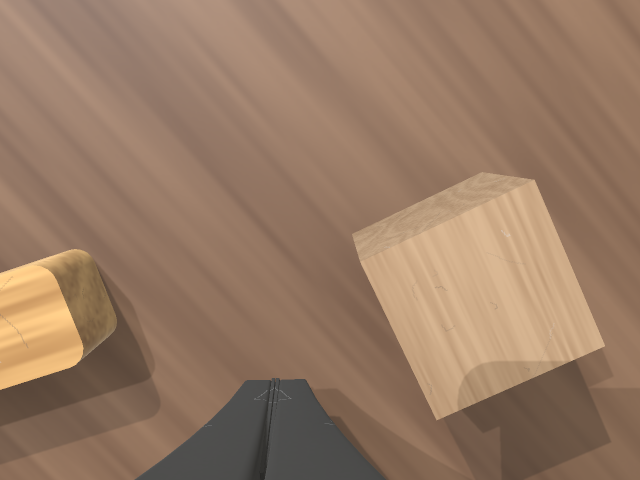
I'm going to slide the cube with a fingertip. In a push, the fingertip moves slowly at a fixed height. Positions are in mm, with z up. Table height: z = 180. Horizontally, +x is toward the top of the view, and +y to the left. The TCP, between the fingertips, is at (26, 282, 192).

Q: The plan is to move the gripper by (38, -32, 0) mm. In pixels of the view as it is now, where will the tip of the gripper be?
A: (425, 231)

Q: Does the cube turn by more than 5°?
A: Yes

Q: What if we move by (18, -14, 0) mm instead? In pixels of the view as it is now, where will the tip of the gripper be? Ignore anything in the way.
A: (343, 321)
